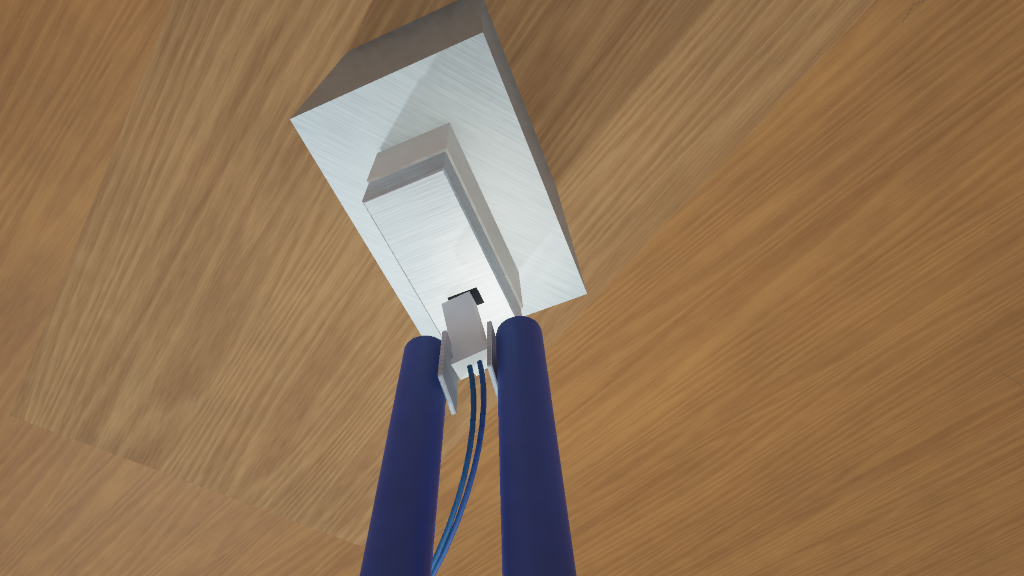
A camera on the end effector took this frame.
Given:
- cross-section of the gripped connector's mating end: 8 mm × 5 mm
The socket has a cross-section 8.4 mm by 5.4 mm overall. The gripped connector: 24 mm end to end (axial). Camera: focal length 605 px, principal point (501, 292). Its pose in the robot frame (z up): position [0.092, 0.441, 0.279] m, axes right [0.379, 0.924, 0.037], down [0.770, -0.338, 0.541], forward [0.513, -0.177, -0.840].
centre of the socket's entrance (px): (465, 300)
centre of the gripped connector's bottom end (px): (459, 303)
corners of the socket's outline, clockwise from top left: (447, 297), (476, 286), (484, 302), (455, 313)
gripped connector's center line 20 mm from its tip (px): (471, 352)
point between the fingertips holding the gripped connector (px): (472, 344)
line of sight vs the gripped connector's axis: 37°
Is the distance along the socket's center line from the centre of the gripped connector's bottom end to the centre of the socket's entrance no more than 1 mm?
yes
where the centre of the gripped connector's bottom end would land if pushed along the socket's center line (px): (459, 301)
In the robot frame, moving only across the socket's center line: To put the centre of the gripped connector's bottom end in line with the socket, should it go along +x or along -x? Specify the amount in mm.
+x, 0.3 mm
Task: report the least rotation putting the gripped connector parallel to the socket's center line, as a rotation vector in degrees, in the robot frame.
[8, -6, 0]
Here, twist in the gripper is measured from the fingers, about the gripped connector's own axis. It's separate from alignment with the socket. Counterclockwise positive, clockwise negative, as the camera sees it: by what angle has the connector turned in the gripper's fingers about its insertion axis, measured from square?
8°
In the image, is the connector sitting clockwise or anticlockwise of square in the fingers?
anticlockwise
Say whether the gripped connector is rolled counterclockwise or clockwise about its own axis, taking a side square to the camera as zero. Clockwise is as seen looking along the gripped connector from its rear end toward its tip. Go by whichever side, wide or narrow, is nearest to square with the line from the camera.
counterclockwise
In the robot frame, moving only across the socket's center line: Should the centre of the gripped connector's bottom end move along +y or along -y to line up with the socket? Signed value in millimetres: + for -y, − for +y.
-1.8
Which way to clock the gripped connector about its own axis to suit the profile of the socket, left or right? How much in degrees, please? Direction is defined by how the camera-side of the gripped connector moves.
0°
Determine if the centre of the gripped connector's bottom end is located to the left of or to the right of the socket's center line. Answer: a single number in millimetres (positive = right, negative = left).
-1.8
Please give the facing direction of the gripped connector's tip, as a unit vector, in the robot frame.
[-0.10, -0.14, -0.98]
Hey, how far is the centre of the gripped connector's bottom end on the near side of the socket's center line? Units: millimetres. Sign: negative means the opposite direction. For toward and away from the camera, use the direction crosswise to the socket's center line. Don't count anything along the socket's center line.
-0.5
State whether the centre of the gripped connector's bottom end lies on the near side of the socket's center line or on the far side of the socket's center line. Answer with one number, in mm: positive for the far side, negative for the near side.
0.5
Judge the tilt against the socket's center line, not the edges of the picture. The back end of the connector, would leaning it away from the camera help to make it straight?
No
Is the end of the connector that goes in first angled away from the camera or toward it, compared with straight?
toward
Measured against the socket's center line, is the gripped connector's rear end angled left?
no
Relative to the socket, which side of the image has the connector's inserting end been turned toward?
Left
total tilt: 10°
